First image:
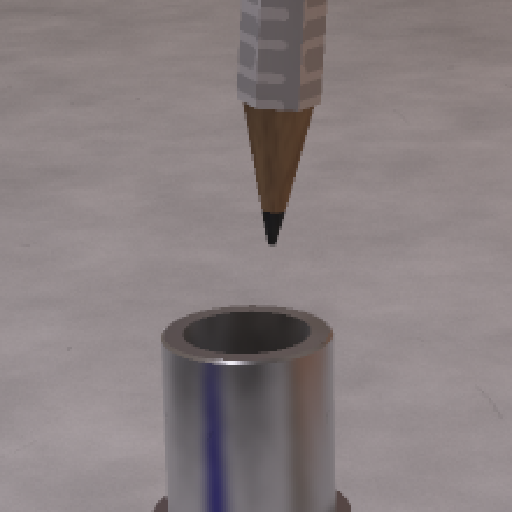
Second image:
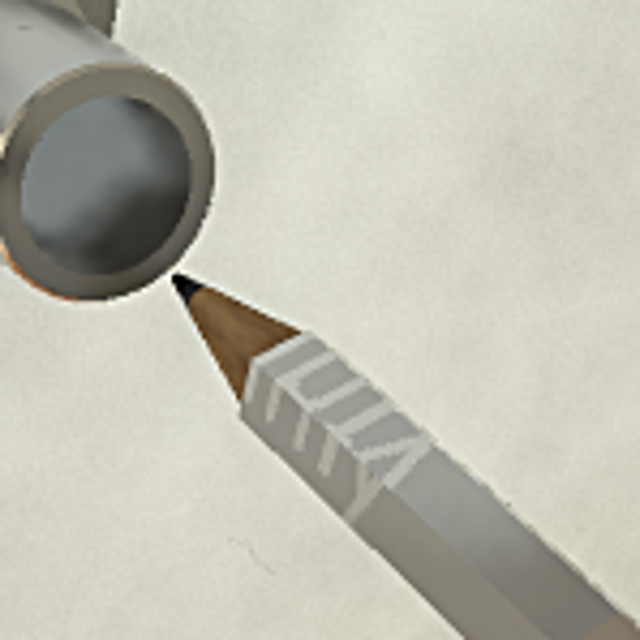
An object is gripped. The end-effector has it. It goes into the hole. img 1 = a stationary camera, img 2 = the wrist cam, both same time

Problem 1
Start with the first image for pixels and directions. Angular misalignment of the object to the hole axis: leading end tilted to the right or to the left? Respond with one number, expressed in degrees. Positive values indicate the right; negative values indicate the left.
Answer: -4
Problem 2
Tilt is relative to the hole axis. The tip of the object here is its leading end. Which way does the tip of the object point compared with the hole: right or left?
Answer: Left
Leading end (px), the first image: (271, 244)
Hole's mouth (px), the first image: (246, 331)
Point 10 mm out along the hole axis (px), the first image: (244, 253)
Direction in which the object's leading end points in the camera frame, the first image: [-0.05, 0.95, 0.32]
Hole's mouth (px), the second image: (109, 188)
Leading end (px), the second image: (176, 278)
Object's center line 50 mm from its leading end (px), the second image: (540, 619)
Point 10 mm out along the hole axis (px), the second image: (173, 235)
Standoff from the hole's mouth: 11.1 mm
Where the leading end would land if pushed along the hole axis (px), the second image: (106, 225)
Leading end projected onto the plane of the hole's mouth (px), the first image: (273, 331)
